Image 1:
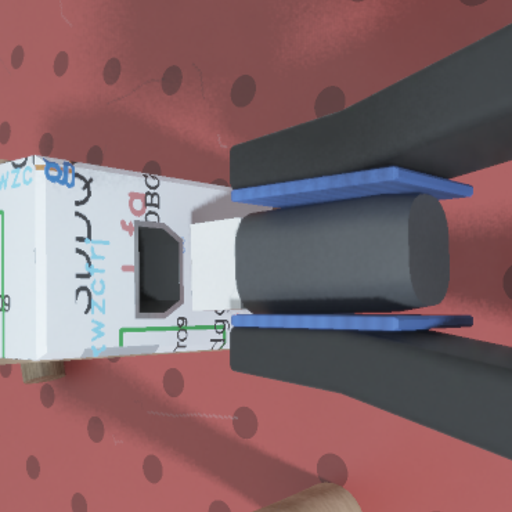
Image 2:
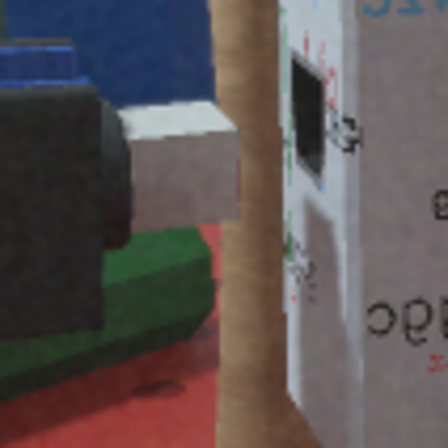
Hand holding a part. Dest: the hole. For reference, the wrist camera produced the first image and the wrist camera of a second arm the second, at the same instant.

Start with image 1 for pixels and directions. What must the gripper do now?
Shift the part 4.1 mm closer to the camera. Then slide it straight in.
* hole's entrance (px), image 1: (159, 270)
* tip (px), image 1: (209, 268)
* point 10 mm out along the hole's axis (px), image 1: (197, 268)
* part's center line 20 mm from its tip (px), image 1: (298, 261)
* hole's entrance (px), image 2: (307, 118)
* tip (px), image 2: (226, 161)
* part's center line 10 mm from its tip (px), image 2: (135, 171)
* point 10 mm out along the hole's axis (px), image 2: (218, 124)
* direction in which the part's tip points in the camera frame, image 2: [0.94, -0.06, 0.32]
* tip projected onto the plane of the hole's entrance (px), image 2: (308, 154)
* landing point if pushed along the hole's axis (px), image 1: (174, 270)
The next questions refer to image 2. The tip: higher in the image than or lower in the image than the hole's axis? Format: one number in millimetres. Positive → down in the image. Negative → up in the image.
4.1
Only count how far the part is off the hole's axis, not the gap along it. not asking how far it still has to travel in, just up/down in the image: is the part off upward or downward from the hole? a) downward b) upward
a
